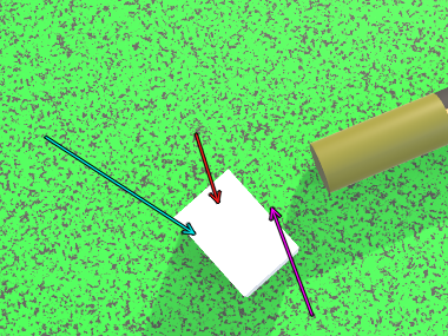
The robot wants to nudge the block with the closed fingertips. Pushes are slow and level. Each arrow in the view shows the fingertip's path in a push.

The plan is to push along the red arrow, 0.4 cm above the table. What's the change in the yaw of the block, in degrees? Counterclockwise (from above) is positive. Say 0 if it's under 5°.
0
